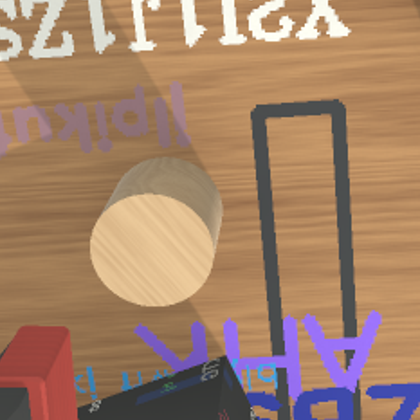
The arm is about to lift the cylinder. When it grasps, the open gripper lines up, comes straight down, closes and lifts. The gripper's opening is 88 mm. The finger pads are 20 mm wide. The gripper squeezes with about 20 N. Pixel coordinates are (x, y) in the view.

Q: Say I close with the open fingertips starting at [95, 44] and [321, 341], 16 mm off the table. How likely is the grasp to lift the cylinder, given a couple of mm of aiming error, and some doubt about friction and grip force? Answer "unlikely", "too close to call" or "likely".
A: too close to call
